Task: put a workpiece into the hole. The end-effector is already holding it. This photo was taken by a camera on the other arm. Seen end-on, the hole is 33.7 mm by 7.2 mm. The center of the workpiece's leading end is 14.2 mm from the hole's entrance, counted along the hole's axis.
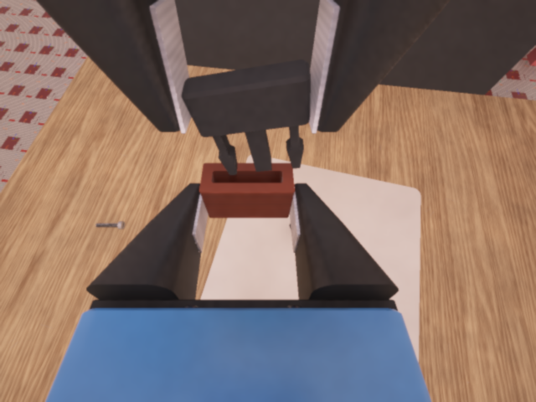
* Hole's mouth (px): [247, 176]
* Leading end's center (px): [264, 165]
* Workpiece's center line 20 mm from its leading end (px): [255, 130]
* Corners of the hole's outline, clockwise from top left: [212, 170], [282, 170], [283, 183], [211, 183]
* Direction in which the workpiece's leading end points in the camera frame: [0.17, 0.49, 0.85]
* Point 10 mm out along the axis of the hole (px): [246, 163]
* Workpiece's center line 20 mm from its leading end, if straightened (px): [265, 129]
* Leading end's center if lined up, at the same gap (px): [246, 157]
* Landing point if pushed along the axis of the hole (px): [263, 184]
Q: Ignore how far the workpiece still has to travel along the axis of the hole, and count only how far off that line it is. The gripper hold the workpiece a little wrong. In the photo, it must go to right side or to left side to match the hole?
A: Left side
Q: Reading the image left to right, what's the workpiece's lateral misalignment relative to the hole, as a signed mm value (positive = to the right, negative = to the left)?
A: +7.5 mm
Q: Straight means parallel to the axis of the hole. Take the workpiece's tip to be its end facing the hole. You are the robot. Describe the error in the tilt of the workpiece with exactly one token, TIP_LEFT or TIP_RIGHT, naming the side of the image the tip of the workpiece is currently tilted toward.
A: TIP_RIGHT
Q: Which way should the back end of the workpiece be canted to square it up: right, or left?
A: It should be canted right.
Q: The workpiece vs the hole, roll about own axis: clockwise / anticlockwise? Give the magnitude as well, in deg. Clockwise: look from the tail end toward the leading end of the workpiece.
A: 0°
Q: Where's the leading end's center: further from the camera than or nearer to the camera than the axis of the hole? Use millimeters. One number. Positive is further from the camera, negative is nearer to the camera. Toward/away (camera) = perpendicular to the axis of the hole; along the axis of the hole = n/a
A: -4.6
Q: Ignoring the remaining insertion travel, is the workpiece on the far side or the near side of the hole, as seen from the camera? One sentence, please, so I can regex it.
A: It is on the near side.
